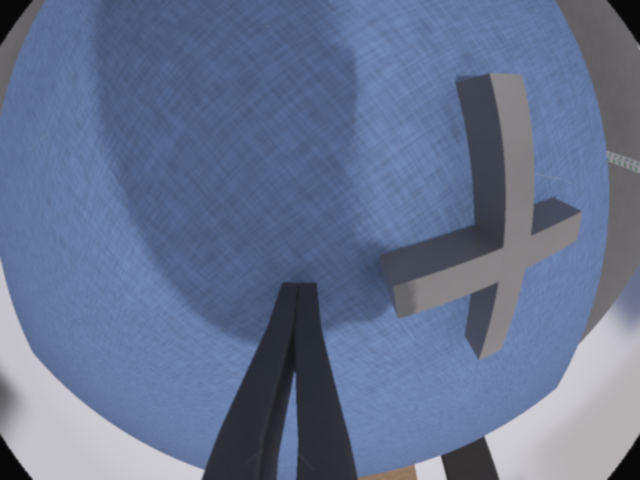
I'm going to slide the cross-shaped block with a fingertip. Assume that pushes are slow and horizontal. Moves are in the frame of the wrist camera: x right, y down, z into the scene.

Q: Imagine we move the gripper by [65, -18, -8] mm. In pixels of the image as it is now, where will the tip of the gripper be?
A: [431, 264]

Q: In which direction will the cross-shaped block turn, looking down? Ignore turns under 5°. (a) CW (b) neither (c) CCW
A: b
